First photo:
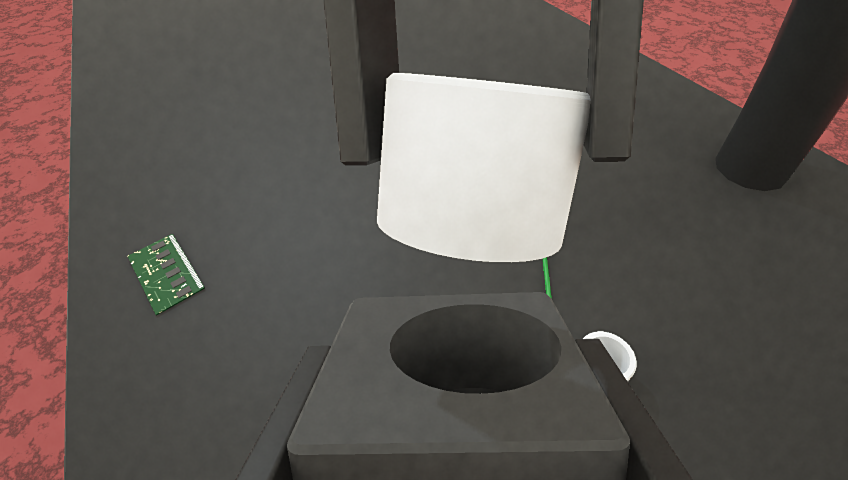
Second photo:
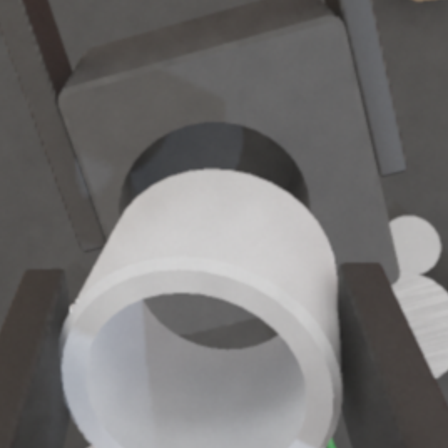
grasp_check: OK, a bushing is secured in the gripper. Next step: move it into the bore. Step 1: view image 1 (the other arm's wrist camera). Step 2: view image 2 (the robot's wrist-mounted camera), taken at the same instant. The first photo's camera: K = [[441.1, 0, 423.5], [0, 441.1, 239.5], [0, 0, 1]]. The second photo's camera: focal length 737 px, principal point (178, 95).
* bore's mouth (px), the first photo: (473, 340)
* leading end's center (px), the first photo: (468, 226)
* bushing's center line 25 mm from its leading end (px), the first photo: (485, 106)
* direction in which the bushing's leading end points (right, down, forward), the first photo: [-0.10, 0.94, 0.33]
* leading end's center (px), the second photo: (219, 274)
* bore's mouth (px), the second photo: (214, 212)
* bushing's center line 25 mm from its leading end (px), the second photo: (198, 369)
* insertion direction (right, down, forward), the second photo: [0.02, -0.30, 0.95]
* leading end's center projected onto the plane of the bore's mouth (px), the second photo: (214, 201)
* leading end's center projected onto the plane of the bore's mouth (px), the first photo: (471, 346)
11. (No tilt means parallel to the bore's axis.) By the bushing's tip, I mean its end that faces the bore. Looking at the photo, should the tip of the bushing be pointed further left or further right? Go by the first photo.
It should be pointed further right.
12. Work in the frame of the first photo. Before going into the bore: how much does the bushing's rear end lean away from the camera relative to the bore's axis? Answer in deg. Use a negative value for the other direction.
-1
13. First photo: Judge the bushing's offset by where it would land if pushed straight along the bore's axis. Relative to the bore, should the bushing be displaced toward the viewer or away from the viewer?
Away from the viewer
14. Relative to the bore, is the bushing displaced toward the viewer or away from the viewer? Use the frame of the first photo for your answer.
Toward the viewer
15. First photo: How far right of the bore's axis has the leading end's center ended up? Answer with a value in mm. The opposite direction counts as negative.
-0.6
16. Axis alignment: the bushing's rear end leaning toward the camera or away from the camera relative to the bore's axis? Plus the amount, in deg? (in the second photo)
0 deg
